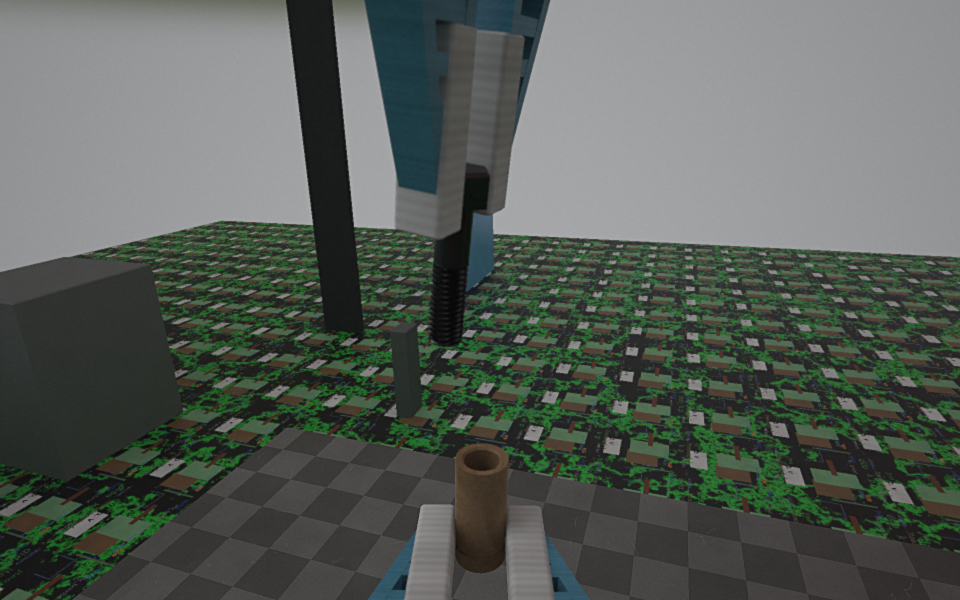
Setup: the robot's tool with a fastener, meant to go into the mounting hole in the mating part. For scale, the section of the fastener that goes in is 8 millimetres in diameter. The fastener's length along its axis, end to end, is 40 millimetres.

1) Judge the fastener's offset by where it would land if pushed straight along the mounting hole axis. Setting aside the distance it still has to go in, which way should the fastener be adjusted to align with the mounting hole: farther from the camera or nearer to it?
Nearer

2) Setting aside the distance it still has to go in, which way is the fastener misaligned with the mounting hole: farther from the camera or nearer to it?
Farther

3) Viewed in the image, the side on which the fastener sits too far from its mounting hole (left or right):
Left

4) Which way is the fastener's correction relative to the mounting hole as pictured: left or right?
Right

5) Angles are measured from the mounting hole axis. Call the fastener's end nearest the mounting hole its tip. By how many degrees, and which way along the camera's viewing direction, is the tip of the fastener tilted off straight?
6° away from the camera

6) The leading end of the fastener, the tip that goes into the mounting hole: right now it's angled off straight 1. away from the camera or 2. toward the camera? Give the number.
1

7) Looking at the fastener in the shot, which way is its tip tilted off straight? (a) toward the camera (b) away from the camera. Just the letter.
b

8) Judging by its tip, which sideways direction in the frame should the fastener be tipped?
Right

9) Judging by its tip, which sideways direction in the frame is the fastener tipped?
Left

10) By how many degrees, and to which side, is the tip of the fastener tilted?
4° to the left
